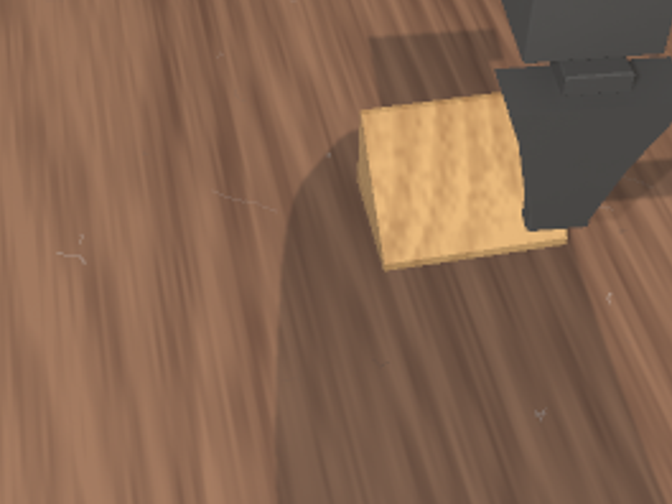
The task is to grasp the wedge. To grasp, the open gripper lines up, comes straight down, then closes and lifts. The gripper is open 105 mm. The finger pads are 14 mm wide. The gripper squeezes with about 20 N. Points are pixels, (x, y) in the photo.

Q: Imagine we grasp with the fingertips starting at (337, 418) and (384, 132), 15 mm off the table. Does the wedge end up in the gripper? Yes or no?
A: No
